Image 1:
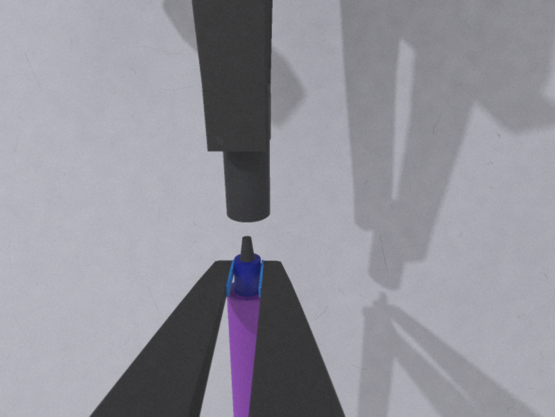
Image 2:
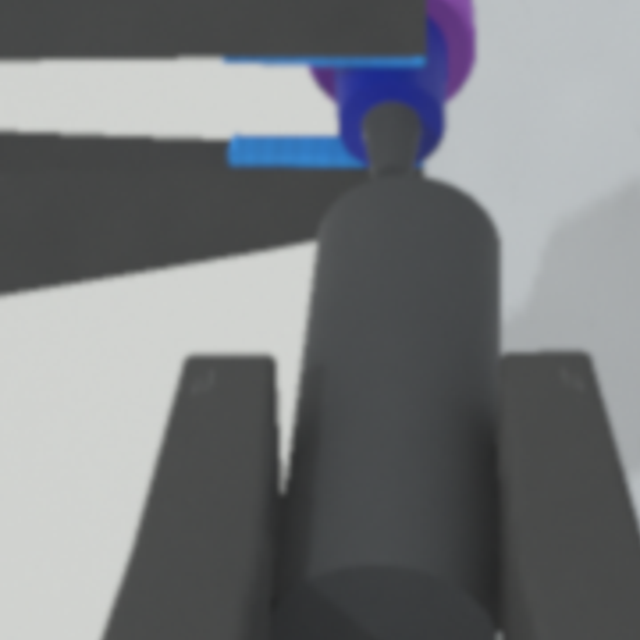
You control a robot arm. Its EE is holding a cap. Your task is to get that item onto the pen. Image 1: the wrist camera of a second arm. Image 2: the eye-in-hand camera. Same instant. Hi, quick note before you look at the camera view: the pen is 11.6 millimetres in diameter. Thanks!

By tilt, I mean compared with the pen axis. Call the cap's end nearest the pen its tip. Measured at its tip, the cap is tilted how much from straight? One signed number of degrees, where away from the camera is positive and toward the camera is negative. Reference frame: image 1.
+3°
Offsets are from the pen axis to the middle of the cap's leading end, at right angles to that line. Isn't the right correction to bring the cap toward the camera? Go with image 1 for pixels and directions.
Yes
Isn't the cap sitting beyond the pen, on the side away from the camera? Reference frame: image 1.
Yes
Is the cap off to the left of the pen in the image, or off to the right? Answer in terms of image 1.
It's off to the right.
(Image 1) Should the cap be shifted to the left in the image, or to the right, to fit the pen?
It should be shifted to the left.
